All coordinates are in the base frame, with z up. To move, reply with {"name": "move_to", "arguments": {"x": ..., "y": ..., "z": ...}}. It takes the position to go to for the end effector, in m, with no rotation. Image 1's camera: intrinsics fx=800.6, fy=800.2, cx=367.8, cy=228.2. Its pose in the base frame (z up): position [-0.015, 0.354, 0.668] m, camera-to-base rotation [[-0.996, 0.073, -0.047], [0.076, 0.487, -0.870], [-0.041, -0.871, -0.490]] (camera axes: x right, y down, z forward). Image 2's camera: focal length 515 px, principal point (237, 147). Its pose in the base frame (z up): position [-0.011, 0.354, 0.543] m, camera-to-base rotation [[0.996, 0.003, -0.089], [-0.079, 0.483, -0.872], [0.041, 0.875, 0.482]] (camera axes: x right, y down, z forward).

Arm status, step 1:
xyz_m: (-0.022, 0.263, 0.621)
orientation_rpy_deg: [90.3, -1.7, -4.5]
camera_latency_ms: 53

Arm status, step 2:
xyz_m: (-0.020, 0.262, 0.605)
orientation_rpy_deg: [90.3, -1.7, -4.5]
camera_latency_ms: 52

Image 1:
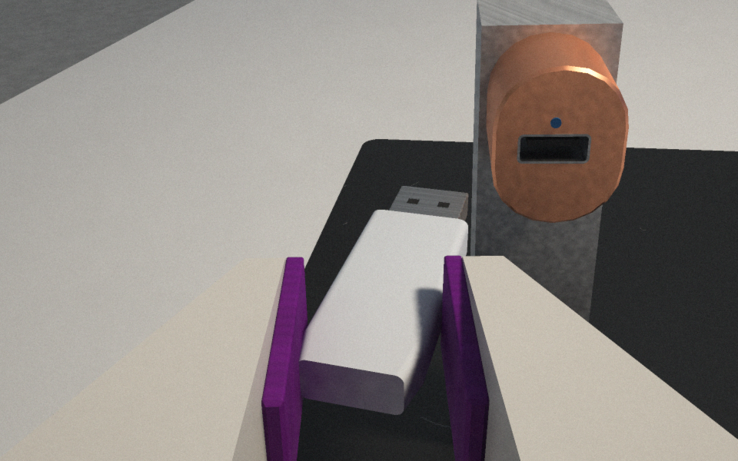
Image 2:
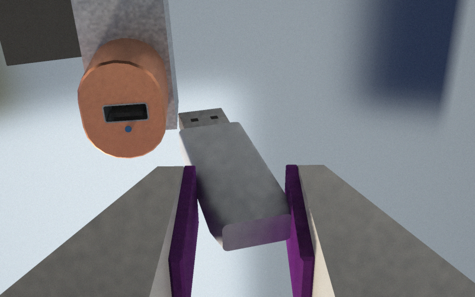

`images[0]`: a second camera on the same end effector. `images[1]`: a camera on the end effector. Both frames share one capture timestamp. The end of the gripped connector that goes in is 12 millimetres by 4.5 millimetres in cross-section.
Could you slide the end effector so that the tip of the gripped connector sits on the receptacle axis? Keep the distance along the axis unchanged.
{"name": "move_to", "arguments": {"x": -0.042, "y": 0.265, "z": 0.608}}
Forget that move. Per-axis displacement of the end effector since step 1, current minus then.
(0.002, -0.001, -0.016)
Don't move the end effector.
{"name": "move_to", "arguments": {"x": -0.020, "y": 0.262, "z": 0.605}}
